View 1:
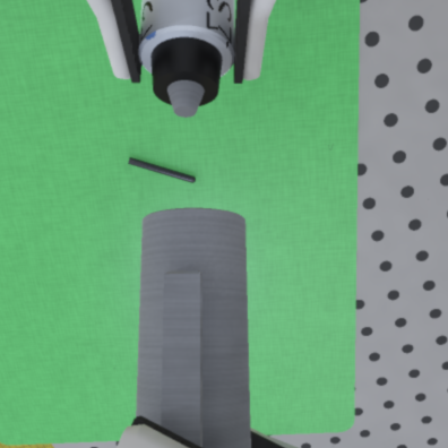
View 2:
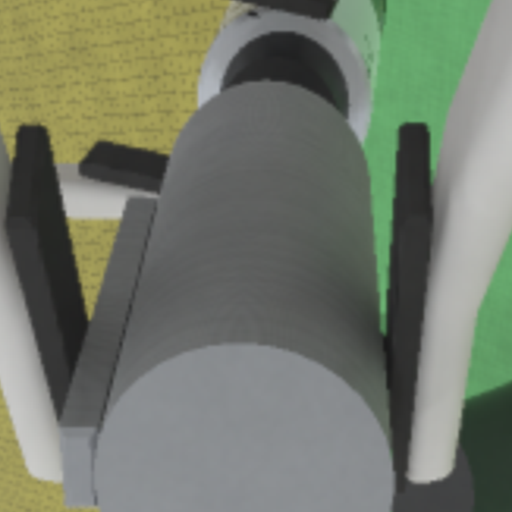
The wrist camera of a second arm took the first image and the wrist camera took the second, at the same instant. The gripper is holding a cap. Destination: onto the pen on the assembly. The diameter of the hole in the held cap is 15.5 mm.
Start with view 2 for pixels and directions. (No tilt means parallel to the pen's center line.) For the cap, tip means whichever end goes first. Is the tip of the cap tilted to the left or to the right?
The tip is tilted to the left.
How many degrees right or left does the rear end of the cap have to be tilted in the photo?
4° left.
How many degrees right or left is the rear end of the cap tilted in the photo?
4° right.
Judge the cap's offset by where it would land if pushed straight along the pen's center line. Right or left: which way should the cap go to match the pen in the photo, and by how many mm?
Left, 0.8 mm
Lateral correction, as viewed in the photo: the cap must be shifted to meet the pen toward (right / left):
Left
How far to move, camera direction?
2.4 mm away from the camera.
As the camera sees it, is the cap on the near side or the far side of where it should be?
the near side
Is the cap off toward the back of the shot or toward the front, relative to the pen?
Toward the front
